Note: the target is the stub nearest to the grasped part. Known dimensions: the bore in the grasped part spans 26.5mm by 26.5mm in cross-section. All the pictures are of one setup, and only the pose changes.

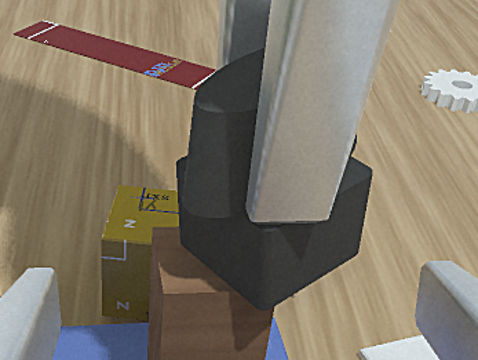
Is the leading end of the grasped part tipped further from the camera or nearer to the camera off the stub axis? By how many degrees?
7 degrees further

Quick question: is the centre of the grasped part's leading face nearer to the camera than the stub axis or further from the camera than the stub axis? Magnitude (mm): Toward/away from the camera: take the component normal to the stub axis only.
3.2 mm further

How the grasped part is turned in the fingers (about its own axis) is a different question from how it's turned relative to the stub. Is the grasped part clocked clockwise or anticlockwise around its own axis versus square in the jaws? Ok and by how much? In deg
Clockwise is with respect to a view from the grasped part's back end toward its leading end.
30 degrees anticlockwise

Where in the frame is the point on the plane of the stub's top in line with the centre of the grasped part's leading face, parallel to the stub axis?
x=266, y=255

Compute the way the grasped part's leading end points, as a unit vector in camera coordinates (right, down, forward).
[0.04, 0.69, 0.72]

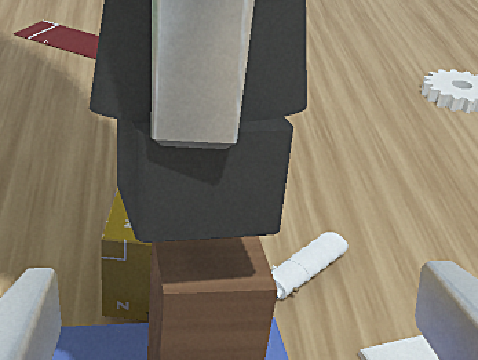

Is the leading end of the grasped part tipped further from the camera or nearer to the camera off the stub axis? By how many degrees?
7 degrees nearer

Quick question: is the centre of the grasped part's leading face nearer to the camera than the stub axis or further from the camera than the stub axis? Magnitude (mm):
1.3 mm nearer

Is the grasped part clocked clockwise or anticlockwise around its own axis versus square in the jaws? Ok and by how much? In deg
13 degrees anticlockwise

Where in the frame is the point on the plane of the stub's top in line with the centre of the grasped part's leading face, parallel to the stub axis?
x=190, y=258

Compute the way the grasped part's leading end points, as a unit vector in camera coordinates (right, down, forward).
[-0.05, 0.84, 0.54]

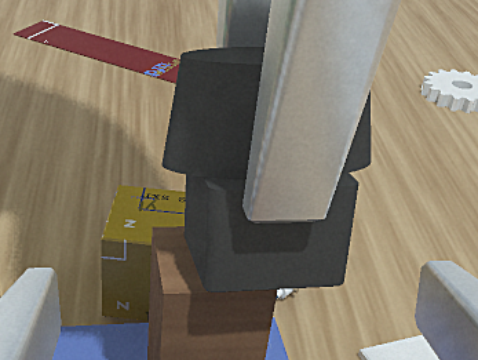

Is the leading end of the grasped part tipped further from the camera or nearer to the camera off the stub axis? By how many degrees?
11 degrees nearer

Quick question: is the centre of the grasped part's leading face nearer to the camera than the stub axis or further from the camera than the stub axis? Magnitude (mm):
2.4 mm nearer

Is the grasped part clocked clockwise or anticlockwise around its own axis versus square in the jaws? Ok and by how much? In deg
0 degrees

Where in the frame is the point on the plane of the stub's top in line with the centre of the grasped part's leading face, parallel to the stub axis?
x=257, y=269

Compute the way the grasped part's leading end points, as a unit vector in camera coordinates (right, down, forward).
[-0.02, 0.87, 0.49]
